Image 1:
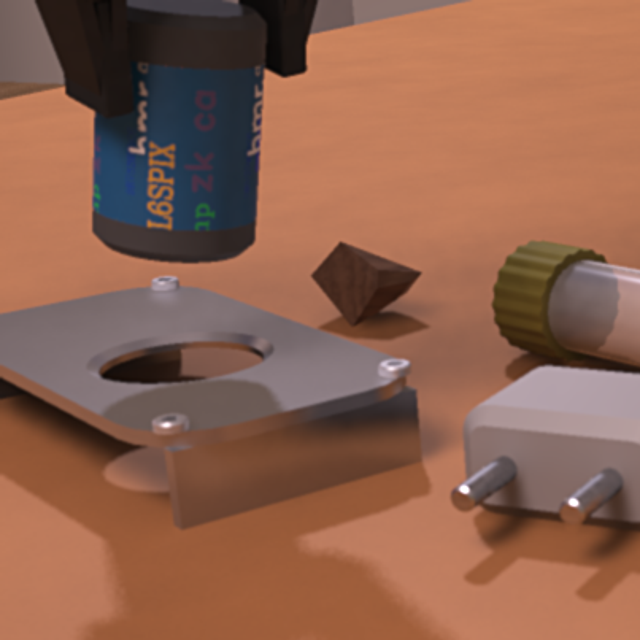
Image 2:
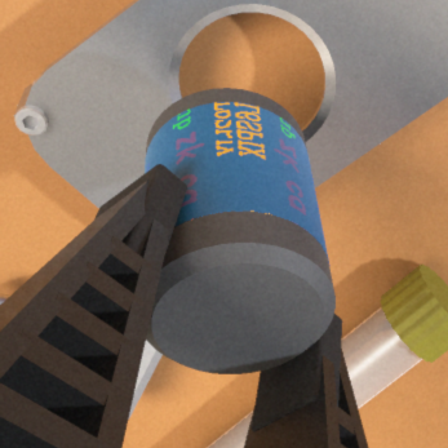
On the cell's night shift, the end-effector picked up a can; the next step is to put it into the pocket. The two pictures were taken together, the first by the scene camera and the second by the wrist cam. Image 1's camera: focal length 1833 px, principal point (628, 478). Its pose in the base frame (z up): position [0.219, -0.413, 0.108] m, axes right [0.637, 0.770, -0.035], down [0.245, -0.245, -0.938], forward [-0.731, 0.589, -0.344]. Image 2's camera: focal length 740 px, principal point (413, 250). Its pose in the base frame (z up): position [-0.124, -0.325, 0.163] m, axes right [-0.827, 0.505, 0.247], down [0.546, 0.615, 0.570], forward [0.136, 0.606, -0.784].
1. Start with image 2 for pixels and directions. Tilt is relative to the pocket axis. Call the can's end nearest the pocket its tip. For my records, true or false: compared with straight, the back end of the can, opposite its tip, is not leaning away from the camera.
False
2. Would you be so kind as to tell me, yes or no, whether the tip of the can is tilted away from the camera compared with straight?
No
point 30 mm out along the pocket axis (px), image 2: (267, 152)
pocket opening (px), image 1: (181, 356)
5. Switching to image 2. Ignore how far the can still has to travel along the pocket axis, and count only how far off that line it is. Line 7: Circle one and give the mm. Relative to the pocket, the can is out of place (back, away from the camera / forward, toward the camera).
Back, away from the camera, 2.0 mm
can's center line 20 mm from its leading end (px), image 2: (233, 219)
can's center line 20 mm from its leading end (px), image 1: (178, 135)
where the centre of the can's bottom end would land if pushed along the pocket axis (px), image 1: (188, 366)
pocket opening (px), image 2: (254, 86)
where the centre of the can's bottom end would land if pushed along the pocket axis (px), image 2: (222, 98)
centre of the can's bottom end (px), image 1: (174, 245)
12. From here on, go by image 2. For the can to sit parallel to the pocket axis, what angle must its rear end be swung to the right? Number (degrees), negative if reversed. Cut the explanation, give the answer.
+2
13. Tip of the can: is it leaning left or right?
Right.
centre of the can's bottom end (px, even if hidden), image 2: (228, 148)
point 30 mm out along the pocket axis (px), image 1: (161, 199)
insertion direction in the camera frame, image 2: [-0.25, -0.57, 0.78]
